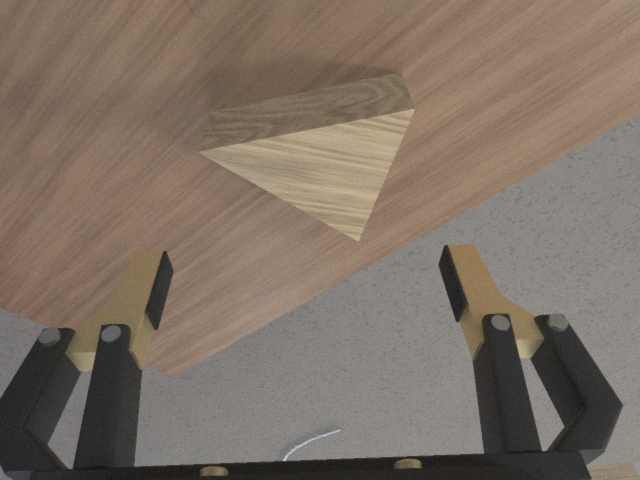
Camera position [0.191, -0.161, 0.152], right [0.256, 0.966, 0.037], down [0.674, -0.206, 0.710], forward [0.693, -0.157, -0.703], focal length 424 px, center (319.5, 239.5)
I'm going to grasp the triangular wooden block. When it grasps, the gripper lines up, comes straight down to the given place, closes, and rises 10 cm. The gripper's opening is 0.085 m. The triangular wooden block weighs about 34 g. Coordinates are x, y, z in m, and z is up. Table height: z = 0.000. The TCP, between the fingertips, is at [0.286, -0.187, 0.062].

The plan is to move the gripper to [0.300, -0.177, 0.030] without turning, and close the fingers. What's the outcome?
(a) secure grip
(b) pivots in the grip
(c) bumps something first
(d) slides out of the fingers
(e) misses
e

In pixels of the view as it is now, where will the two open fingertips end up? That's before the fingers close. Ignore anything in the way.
[228, 218] and [448, 214]

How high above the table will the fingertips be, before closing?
0.030 m

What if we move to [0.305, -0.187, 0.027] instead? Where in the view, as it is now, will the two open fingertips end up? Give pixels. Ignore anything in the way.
[212, 226] and [423, 221]

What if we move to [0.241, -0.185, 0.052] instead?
[95, 115] and [430, 111]

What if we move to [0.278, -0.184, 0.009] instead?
[195, 142] and [415, 139]
